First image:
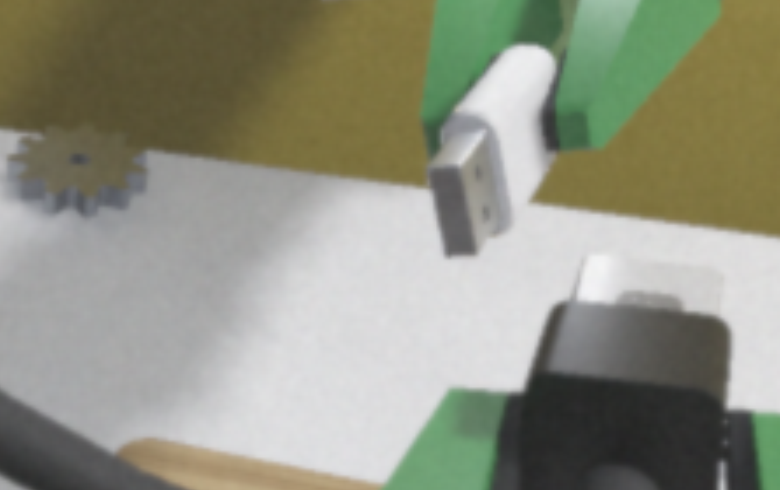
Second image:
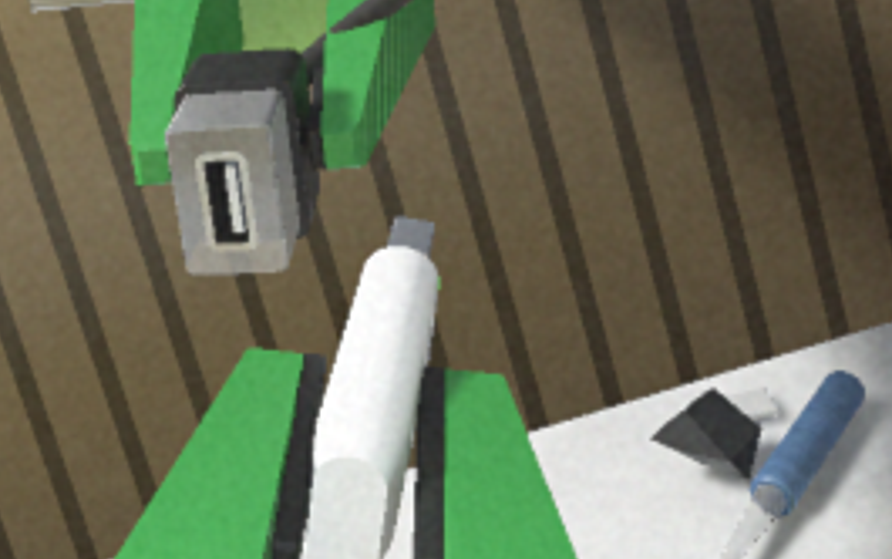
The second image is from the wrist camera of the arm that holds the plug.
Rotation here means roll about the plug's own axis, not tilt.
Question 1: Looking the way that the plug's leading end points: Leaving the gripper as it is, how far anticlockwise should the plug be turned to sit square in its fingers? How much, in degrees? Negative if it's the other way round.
+2
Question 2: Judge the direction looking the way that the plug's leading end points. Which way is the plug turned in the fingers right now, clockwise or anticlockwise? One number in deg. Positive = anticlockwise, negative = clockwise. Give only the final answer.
-2
